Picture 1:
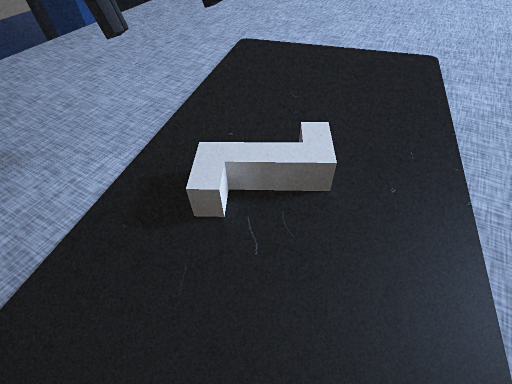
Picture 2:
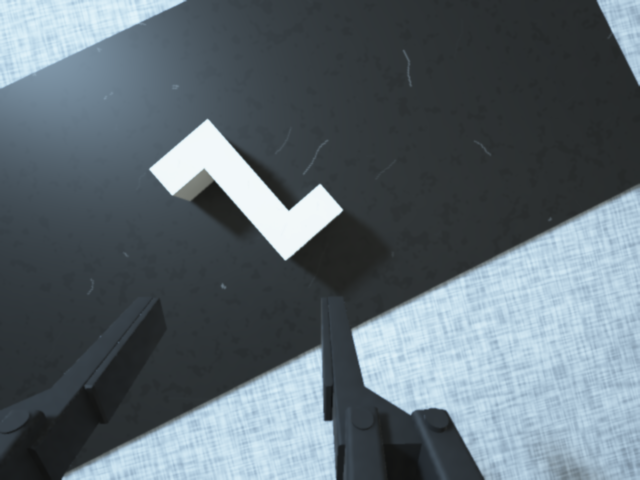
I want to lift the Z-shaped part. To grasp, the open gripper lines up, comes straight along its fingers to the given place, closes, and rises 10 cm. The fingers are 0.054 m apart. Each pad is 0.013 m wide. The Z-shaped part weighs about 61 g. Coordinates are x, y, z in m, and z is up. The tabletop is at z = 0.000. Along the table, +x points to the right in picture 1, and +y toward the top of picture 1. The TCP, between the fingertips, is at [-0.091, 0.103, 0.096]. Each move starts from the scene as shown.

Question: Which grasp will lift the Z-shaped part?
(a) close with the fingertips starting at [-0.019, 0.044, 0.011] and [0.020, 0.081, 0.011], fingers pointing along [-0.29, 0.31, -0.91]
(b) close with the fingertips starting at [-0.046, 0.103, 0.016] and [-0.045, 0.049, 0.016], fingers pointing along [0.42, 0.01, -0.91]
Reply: (b)
